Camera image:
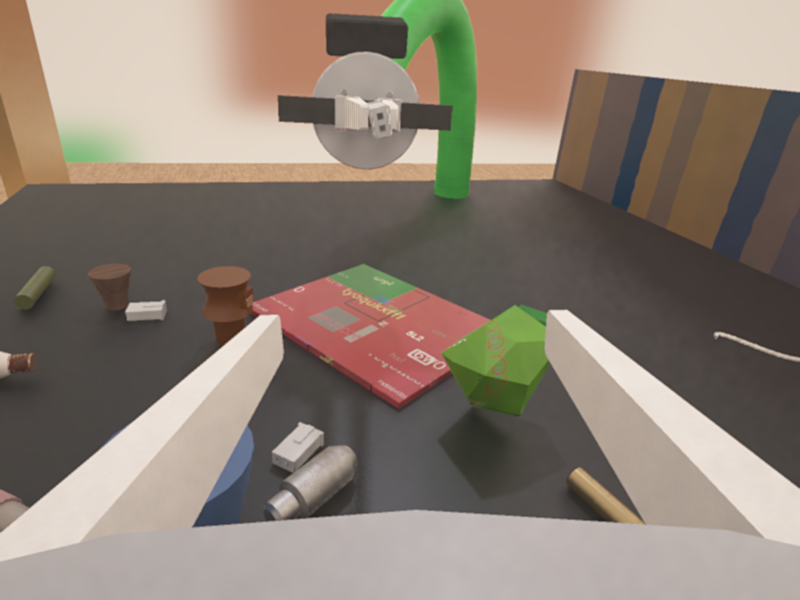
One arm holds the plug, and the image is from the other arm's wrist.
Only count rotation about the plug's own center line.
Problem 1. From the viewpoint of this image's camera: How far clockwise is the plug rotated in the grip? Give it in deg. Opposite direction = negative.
-15

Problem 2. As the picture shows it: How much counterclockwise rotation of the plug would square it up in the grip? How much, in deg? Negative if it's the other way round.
-15

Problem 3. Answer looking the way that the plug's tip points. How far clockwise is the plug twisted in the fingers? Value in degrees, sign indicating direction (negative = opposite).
15

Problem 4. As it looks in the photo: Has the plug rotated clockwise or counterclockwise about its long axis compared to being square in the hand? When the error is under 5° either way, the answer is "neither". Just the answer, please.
counterclockwise
